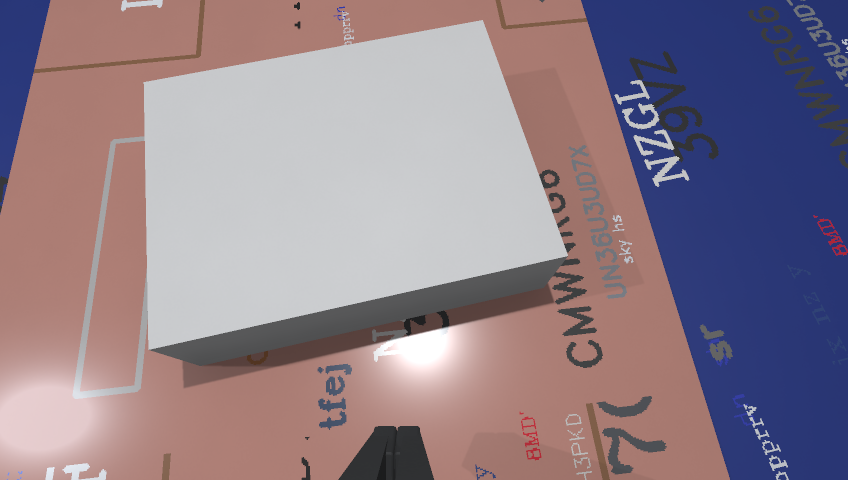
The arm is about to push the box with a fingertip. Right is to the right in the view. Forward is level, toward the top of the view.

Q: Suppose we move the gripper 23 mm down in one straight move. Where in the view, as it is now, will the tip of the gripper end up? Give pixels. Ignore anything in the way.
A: (401, 444)

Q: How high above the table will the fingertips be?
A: 9 mm

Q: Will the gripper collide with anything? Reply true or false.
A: false

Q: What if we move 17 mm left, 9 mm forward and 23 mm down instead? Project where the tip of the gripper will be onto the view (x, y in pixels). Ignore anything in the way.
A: (355, 416)

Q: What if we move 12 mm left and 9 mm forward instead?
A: (360, 413)

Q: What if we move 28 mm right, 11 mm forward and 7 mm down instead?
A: (481, 409)
